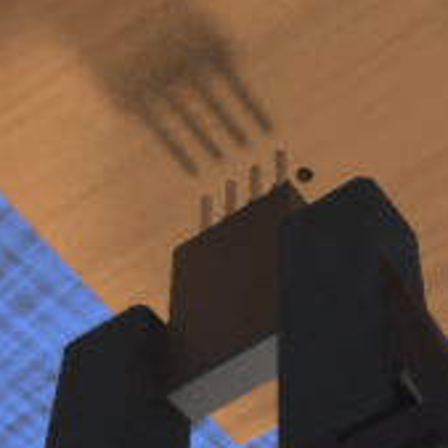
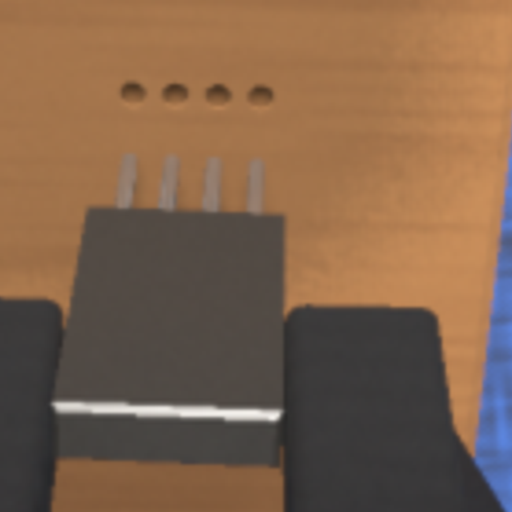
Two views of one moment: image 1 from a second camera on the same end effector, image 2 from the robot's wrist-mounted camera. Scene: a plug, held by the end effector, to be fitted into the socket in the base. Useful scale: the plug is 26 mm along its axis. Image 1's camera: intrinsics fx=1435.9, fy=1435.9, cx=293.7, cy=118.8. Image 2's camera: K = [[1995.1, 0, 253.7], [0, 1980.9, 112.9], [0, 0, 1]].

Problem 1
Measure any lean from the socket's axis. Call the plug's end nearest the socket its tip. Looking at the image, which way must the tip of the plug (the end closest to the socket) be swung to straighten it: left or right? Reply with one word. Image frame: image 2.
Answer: left

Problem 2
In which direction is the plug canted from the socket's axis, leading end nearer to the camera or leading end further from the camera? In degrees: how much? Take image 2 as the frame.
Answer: 0 degrees

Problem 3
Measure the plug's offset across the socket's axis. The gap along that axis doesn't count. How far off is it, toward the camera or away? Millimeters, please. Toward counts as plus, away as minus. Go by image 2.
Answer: -3.6 mm

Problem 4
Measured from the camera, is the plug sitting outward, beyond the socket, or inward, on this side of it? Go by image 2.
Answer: Outward

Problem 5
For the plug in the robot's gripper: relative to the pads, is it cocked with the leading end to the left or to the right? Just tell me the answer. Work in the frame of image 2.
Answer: Right
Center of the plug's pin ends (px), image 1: [243, 177]
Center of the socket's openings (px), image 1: [267, 196]
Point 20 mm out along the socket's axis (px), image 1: [263, 343]
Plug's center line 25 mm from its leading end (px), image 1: [243, 366]
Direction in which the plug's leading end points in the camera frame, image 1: [-0.03, -0.49, 0.87]
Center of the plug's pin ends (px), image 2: [193, 162]
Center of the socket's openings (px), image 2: [196, 96]
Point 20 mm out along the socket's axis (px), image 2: [189, 290]
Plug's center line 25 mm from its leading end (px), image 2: [167, 428]
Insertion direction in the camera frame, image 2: [-0.01, -0.51, 0.86]
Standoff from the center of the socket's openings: 0.17 cm
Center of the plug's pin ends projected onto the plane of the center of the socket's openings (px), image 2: [193, 147]
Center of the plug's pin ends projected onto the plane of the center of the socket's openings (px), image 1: [243, 166]
